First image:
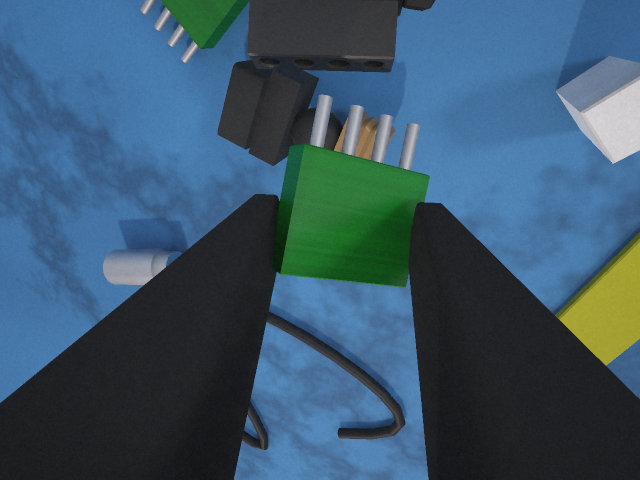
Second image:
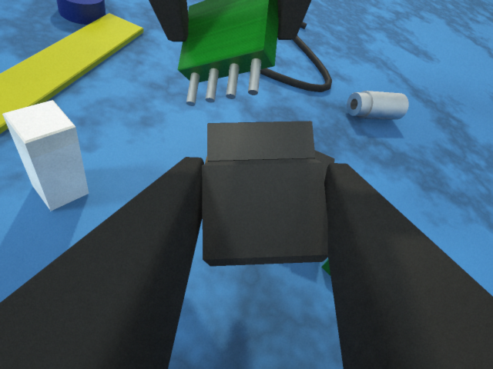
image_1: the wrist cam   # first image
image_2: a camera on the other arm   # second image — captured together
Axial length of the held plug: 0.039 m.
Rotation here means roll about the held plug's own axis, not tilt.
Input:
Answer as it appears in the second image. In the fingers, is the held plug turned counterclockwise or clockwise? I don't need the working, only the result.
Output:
counterclockwise
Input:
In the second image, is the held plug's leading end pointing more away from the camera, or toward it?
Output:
toward
